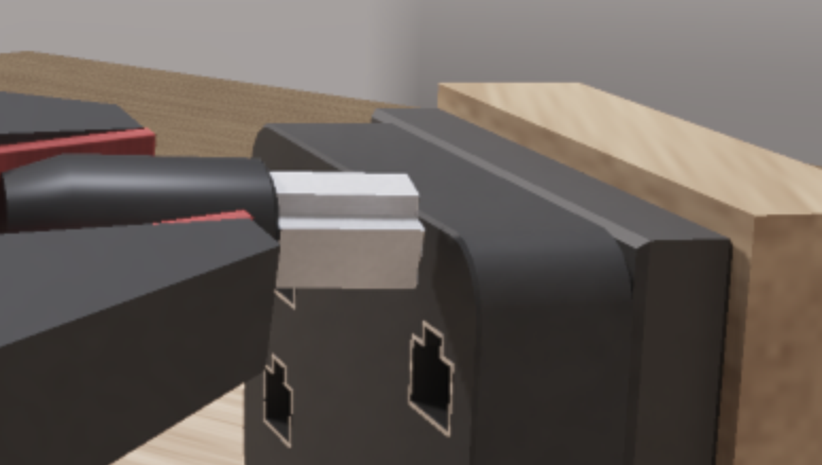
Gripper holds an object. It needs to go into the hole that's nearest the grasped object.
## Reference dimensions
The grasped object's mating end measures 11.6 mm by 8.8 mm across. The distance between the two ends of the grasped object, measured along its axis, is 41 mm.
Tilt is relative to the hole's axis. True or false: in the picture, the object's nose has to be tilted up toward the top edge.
True
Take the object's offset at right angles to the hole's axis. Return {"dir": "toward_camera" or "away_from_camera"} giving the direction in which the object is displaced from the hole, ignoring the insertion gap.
{"dir": "toward_camera"}
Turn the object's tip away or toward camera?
away
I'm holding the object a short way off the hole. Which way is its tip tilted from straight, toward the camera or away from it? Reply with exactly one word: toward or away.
toward
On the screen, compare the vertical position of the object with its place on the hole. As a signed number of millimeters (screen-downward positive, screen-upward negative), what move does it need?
+16 mm
